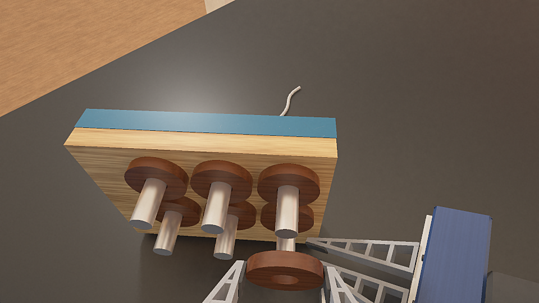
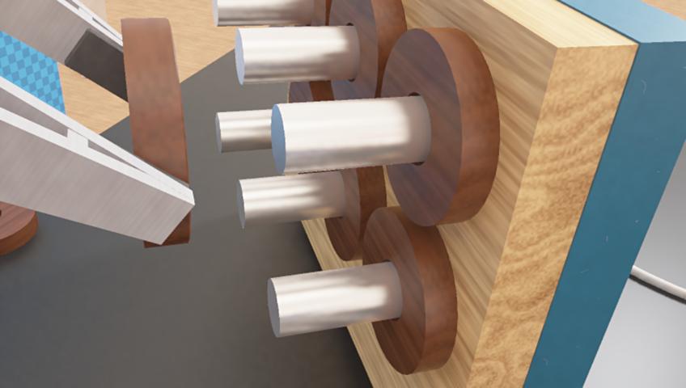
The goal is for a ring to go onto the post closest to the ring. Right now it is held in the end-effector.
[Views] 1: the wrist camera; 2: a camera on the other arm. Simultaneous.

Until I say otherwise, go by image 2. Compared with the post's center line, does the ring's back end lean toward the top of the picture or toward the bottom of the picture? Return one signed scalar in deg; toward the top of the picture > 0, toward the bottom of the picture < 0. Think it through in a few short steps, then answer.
Leading end at (177, 132)
10 mm back along its center line: (125, 136)
If it were straight, that would be at (125, 136)
The difference has a component of 0.0 px toward the top of the picture
At about 5.13 px/mm, that's 0.0 / 5.13 = 0.0 mm
Its back end leans asin(0.0 / 10) = 0° that way
Answer: 0
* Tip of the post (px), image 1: (286, 234)
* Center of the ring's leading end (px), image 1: (284, 264)
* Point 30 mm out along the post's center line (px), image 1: (284, 282)
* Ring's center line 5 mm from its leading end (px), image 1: (284, 273)
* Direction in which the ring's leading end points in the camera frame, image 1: [0.08, -0.77, 0.63]
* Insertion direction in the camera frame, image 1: [0.08, -0.77, 0.63]
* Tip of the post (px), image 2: (278, 139)
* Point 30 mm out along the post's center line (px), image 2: (130, 150)
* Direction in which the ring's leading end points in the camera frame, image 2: [0.95, -0.10, 0.29]
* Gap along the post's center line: 20.6 mm
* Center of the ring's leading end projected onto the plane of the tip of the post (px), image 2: (278, 125)
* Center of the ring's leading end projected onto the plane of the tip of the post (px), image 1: (286, 231)

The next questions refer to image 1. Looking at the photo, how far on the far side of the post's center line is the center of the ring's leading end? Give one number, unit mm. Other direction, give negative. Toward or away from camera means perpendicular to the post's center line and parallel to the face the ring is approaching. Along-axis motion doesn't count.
-3.3

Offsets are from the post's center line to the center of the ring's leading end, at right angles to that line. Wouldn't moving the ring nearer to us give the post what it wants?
No
